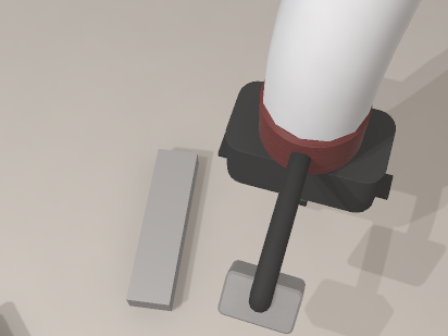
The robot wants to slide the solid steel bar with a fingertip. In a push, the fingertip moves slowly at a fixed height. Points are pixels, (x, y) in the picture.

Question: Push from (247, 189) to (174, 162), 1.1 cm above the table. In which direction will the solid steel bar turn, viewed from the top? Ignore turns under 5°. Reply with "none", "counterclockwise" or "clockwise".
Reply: counterclockwise
